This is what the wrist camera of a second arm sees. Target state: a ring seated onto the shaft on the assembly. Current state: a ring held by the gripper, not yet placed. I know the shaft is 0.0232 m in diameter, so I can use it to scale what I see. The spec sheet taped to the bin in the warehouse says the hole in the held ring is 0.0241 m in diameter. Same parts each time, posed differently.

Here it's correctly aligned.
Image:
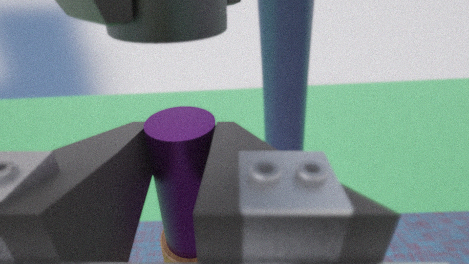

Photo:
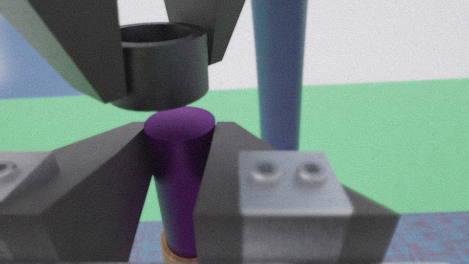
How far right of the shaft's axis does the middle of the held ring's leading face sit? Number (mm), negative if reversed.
-5.1
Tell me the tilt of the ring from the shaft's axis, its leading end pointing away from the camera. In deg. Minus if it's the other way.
0.0
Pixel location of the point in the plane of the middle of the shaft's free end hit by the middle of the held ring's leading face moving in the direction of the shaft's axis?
(163, 116)
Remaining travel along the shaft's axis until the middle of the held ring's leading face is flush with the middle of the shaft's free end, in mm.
10.0 mm
